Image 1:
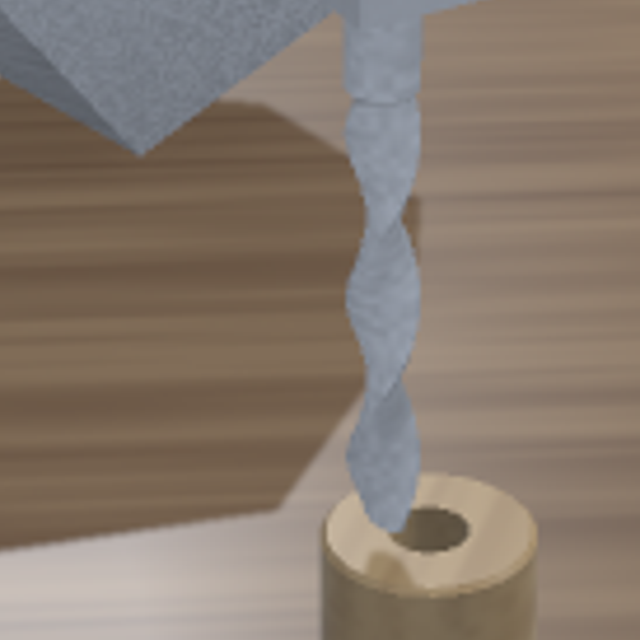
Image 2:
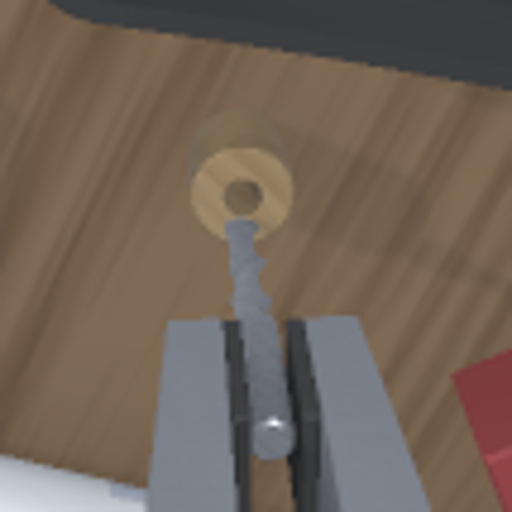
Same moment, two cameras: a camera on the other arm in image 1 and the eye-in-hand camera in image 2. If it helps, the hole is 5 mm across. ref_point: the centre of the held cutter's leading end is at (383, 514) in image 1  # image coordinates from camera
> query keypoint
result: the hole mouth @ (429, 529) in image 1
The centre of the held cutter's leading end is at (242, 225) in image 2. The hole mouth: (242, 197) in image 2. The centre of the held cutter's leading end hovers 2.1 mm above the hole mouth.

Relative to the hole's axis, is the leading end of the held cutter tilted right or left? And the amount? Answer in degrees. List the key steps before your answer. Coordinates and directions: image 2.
Leading end at (242, 225)
50 mm back along its center line: (269, 424)
If it were straight, that would be at (267, 424)
The difference has a component of 1.6 px right
At about 10.58 px/mm, that's 1.6 / 10.58 = 0.2 mm
Its tail end leans asin(0.2 / 50) = 0° that way
Answer: 0°

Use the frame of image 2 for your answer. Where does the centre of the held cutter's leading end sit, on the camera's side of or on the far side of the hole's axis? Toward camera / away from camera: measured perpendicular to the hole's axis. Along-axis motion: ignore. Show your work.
Image 2: leading end at (242, 225), hole at (242, 197)
Image 1: leading end at (383, 514), hole at (429, 529)
Let g be the gap along the axis, d the offset away from image 2's camera, and s the offset to the right in image 2
s ≈ -0.6 mm
In image 2 it looks 3.6 mm out along the axis: 0.36 g + 0.93 d = 3.6
In image 1 it looks 1.0 mm out along the axis: 0.83 g - 0.34 d - 0.44 s = 1.0
Solving: g = 2.1 mm, d = 3.0 mm
Answer: Far side
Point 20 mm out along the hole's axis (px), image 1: (429, 248)
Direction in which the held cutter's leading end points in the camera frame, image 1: [-0.06, 0.84, 0.54]
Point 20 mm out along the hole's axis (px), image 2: (251, 259)
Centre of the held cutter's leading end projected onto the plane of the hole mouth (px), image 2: (241, 219)
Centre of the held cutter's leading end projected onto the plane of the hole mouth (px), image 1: (383, 542)

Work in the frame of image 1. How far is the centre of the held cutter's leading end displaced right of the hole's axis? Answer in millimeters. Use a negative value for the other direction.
-2.8

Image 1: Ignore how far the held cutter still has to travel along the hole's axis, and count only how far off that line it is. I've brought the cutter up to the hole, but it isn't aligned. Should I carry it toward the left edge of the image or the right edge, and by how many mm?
The right edge, 2.8 mm
